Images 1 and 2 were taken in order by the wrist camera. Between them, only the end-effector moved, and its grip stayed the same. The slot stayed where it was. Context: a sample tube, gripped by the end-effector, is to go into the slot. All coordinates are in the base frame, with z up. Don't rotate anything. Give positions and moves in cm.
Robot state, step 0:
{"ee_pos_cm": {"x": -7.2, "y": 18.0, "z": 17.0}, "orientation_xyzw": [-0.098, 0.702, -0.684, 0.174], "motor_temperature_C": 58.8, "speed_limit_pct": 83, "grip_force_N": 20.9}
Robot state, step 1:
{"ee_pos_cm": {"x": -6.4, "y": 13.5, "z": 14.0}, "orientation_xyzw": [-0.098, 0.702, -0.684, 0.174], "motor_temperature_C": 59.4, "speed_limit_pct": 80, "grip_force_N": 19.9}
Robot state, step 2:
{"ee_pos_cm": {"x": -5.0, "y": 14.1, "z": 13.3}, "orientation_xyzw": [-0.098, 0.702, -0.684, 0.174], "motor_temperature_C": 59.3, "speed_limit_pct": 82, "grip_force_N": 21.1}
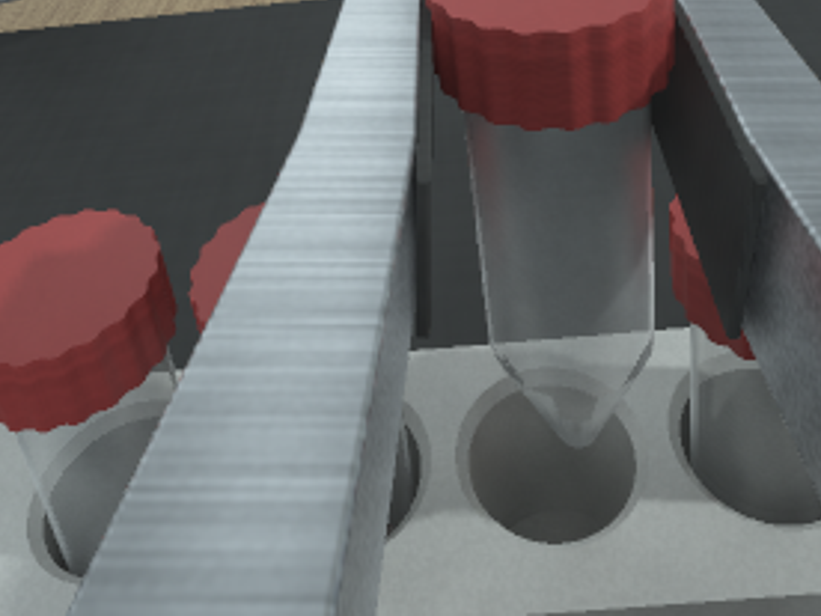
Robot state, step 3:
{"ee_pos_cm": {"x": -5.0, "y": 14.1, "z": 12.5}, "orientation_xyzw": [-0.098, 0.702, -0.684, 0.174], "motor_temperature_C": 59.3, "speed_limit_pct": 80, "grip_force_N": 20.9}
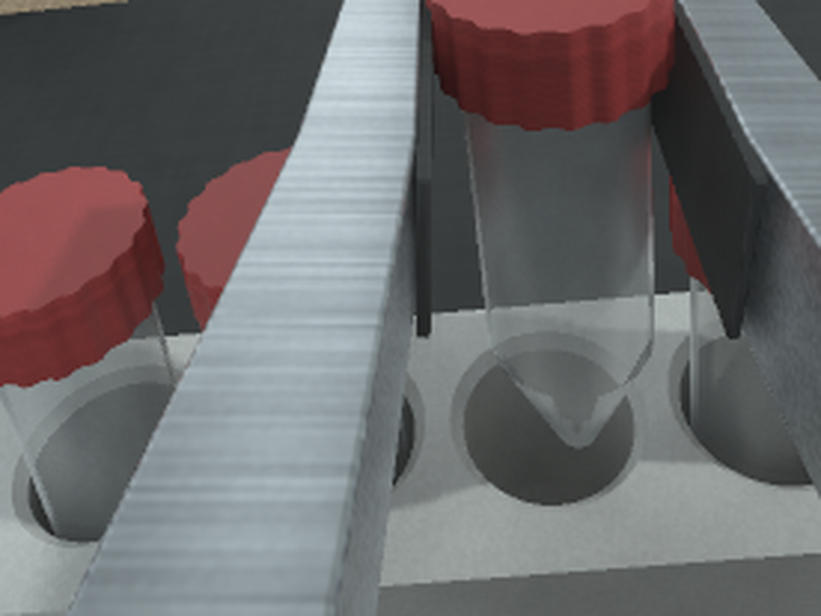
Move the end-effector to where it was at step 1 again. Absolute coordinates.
{"x": -6.4, "y": 13.5, "z": 14.0}
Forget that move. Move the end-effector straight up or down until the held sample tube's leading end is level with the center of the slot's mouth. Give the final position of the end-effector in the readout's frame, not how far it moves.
{"x": -5.0, "y": 14.1, "z": 12.3}
